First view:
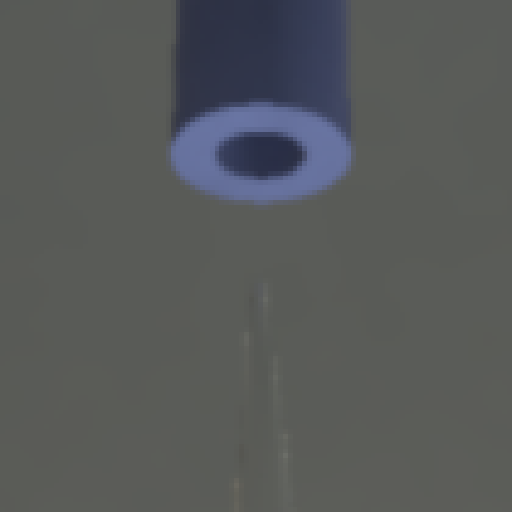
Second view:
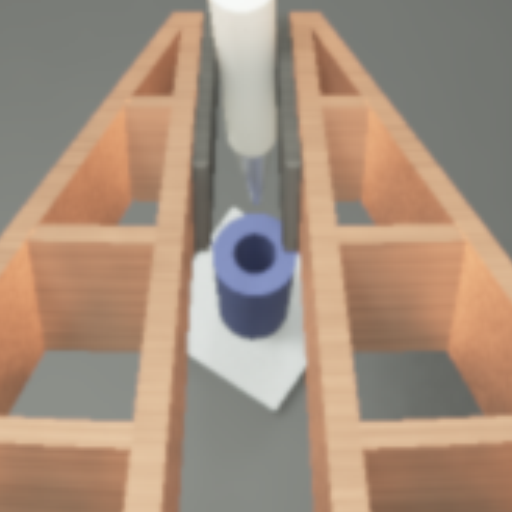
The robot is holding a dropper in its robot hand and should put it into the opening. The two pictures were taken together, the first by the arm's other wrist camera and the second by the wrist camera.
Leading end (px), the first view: (258, 285)
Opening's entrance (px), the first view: (260, 155)
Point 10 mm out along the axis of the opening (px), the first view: (260, 243)
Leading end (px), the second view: (256, 201)
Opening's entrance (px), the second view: (254, 253)
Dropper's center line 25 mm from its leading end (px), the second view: (253, 159)
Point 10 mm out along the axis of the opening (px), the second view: (255, 239)
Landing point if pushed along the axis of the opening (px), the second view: (256, 217)
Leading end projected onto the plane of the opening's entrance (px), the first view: (258, 196)
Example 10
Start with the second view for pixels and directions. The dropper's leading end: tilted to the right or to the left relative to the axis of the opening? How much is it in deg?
2° right
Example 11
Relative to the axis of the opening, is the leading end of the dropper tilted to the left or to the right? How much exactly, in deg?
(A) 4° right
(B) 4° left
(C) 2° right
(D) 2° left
C
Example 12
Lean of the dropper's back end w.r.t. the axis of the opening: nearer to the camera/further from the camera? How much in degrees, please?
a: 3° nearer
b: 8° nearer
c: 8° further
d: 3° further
a
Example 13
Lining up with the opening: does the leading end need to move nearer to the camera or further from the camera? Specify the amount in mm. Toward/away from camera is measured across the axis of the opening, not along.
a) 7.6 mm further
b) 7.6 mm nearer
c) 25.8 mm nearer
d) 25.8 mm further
b
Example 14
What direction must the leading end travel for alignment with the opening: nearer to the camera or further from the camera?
Nearer
